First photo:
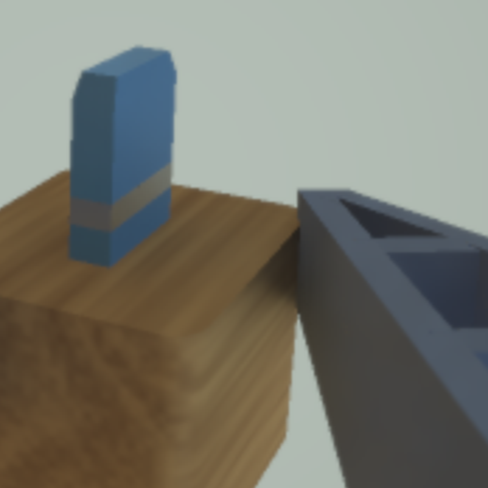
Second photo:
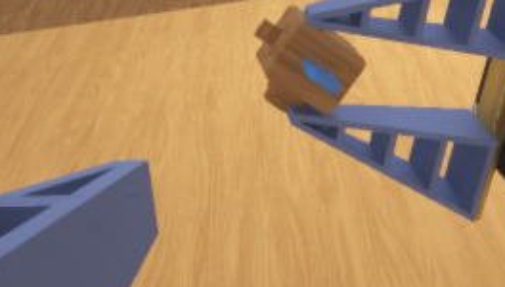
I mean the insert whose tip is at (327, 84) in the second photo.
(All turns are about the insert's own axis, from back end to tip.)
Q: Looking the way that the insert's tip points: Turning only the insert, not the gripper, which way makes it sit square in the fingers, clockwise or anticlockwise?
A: clockwise
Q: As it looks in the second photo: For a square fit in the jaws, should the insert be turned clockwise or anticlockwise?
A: anticlockwise
